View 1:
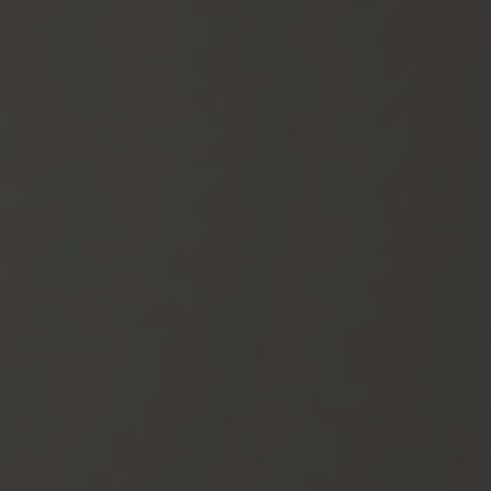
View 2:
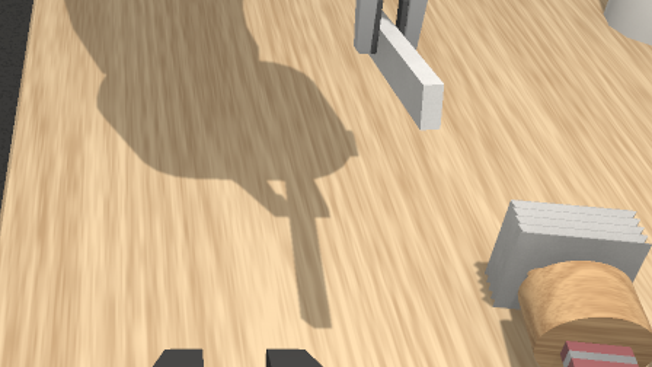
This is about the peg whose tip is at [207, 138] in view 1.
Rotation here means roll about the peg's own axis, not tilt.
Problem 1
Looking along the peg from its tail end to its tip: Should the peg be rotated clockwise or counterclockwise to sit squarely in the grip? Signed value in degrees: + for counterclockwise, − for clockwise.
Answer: +5
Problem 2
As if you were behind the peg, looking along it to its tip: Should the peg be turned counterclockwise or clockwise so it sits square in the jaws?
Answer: Counterclockwise
